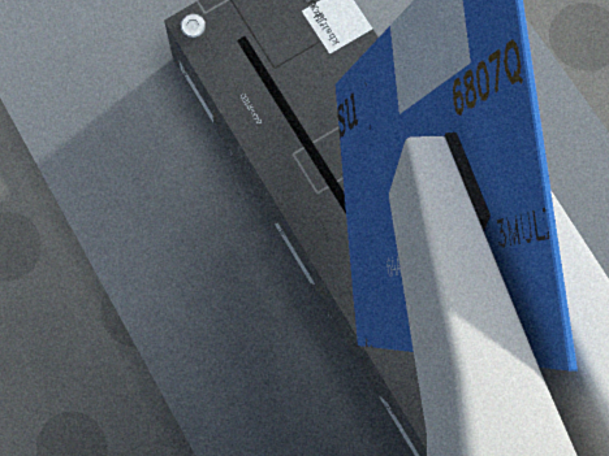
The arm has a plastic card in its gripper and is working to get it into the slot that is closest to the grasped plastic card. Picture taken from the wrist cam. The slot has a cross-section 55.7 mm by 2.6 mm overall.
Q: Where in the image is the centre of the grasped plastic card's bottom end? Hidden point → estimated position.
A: [347, 209]
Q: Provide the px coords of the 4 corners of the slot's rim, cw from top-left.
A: [236, 40], [245, 35], [365, 225], [356, 230]
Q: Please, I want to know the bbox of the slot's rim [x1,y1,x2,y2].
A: [236, 35, 365, 230]
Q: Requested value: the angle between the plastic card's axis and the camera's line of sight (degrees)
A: 16
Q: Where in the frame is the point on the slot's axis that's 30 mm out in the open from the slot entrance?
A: [311, 111]
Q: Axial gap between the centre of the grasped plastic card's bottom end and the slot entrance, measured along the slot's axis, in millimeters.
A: Can't tell exactly from nearly end-on: roughly 20 to 43 mm. A side view would help.
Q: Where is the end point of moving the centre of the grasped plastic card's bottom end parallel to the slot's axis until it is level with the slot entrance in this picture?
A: [328, 216]
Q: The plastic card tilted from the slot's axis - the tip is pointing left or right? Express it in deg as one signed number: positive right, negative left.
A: -6
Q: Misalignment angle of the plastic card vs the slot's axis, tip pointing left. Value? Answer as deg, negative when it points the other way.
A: 6
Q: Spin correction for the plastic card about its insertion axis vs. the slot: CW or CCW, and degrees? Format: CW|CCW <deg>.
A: CCW 29
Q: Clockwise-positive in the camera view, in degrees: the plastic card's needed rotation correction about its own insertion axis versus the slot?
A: -29°
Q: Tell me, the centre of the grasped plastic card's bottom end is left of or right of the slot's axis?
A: Right
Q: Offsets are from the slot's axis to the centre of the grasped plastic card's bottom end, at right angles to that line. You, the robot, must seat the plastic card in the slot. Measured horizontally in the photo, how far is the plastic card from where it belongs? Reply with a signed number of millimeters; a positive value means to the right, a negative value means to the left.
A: +6.1 mm
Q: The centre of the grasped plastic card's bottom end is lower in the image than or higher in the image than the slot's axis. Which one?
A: Lower
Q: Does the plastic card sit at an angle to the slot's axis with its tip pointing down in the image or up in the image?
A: Down
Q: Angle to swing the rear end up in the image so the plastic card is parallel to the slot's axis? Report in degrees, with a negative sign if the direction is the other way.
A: -4
